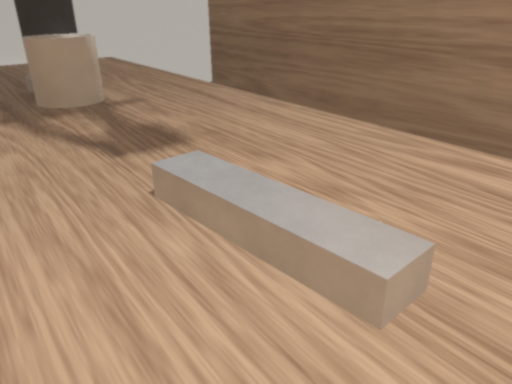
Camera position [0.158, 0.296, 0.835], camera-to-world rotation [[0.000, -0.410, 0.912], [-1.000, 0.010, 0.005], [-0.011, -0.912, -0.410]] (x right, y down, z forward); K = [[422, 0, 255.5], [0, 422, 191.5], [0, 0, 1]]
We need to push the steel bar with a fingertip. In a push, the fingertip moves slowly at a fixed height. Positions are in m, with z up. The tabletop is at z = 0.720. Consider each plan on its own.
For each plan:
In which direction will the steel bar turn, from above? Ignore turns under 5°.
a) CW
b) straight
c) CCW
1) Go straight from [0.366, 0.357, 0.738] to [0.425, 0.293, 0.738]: a
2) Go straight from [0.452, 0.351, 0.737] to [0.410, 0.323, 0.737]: b
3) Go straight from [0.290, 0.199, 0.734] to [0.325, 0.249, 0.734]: b
